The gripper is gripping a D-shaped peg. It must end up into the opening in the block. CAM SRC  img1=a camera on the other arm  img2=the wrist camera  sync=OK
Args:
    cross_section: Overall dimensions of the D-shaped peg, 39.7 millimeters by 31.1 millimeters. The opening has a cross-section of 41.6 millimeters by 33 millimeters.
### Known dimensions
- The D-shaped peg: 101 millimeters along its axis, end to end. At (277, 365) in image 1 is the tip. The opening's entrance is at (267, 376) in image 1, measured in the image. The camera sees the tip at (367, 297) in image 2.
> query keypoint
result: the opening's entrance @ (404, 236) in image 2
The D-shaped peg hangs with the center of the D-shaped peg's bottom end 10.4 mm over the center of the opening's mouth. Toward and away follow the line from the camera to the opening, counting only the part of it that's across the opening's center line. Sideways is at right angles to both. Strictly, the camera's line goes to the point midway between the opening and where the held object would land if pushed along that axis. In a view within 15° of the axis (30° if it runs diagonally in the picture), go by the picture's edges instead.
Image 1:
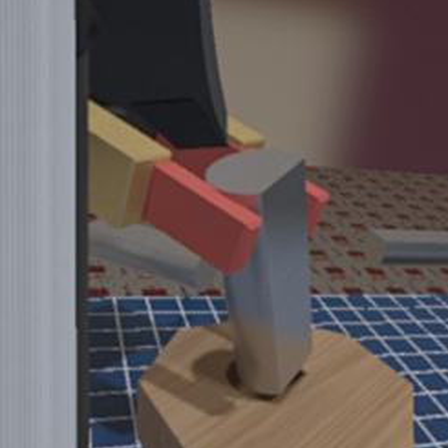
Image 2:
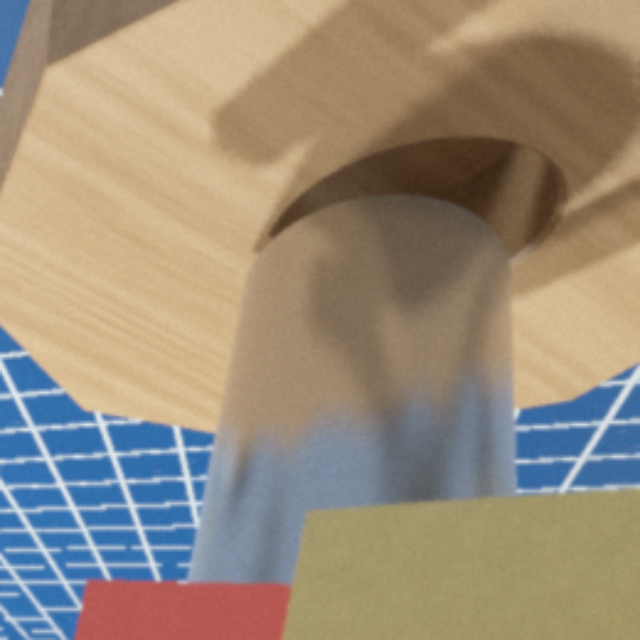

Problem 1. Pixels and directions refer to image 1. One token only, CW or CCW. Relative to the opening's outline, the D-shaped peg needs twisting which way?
CW
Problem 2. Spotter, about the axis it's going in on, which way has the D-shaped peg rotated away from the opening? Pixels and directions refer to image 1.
Counterclockwise
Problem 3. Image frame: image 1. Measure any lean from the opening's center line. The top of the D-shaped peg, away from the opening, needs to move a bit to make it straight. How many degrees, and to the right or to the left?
11° to the right
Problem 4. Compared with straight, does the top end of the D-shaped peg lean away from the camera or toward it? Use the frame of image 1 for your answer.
toward
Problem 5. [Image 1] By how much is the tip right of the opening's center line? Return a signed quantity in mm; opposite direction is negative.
+3.7
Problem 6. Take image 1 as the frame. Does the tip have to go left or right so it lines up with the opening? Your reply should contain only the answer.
Left
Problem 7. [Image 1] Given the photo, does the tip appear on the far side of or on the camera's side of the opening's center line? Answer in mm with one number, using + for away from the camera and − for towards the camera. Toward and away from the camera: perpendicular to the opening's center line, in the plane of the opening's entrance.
-4.7
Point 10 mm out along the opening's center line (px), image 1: (270, 359)
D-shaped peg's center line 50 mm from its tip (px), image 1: (269, 281)
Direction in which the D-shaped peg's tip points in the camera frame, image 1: [0.07, 0.76, 0.64]
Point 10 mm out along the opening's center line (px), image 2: (407, 285)
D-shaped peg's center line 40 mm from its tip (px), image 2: (350, 477)
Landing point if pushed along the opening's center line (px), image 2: (364, 247)
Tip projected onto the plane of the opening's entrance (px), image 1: (274, 382)
